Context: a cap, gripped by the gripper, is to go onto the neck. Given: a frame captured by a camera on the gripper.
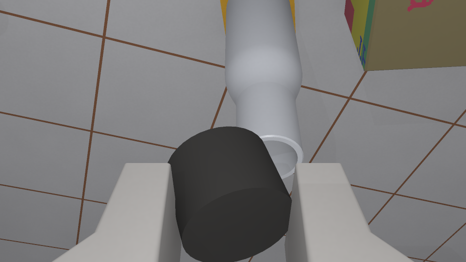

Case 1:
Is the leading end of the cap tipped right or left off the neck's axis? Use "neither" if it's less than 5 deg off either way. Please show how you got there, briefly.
Leading end at [216, 165]
10 mm back along its center line: [232, 206]
If it were straight, that would be at [215, 209]
The difference has a component of 16.8 px right
At about 5.97 px/mm, that's 16.8 / 5.97 = 2.8 mm
Its back end leans asin(2.8 / 10) = 16° that way, so its leading end points left
=> Left
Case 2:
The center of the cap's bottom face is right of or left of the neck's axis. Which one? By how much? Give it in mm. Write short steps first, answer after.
Leading end at [216, 165], neck at [270, 160]
Gap along the axis ≈ 12.4 mm
Pushed straight on, it lands at [218, 119]
Its miss has a component of 50.5 px left
Scale that way ≈ 4.75 px/mm
Offset = 50.5 / 4.75 = 10.6 mm
=> Left, 10.6 mm
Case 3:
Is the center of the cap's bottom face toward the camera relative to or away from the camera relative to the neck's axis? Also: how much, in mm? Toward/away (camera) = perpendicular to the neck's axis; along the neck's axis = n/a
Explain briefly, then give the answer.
Leading end at [216, 165], neck at [270, 160]
Gap along the axis ≈ 12.4 mm
Pushed straight on, it lands at [218, 119]
Its miss has a component of 41.6 px toward the camera
Scale that way ≈ 3.38 px/mm
Offset = 41.6 / 3.38 = 12.3 mm
=> Toward, 12.3 mm
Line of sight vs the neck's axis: 47 deg
